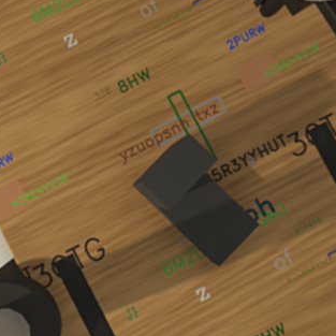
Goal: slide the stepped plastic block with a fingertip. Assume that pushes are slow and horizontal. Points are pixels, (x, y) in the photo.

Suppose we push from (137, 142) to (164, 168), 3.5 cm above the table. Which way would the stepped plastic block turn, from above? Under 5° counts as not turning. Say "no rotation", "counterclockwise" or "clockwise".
no rotation
